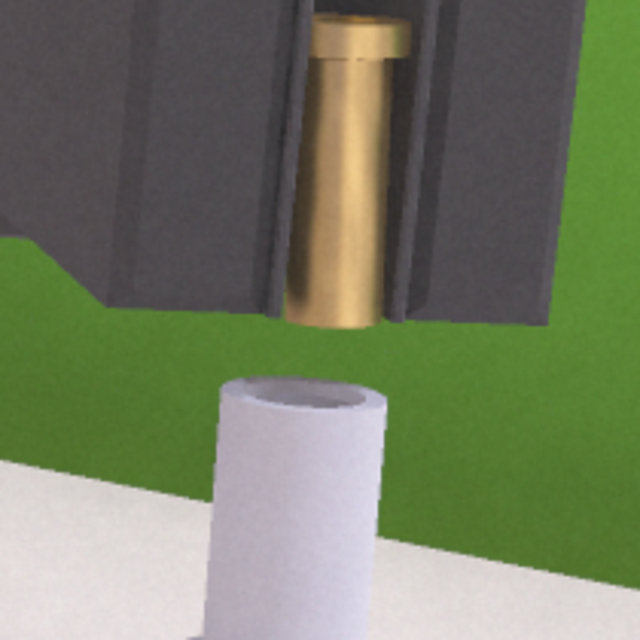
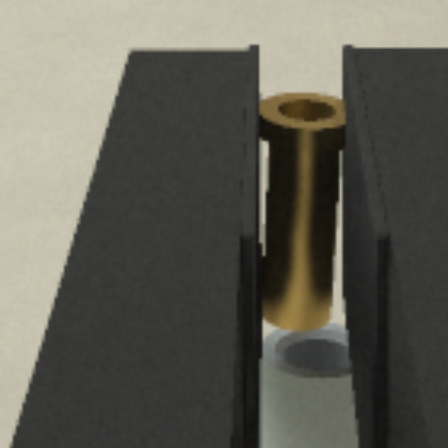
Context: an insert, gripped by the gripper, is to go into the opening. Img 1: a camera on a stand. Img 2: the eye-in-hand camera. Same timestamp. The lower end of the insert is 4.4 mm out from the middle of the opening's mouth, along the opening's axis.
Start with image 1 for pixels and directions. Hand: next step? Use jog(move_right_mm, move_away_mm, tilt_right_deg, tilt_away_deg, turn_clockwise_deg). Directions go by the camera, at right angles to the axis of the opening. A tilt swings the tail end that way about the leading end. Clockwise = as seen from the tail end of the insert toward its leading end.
jog(-1.4, -2.5, 3, -1, 0)
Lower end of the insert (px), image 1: [333, 319]
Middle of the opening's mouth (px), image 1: [304, 393]
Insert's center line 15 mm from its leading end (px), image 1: [342, 81]
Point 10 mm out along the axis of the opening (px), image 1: [317, 236]
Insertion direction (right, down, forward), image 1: [-0.07, 0.98, 0.20]
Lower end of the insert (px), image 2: [296, 313]
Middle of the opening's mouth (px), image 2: [318, 349]
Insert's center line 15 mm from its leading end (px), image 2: [304, 152]
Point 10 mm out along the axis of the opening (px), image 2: [320, 244]
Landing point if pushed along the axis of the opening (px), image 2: [295, 359]
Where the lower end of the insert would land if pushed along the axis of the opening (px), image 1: [327, 387]
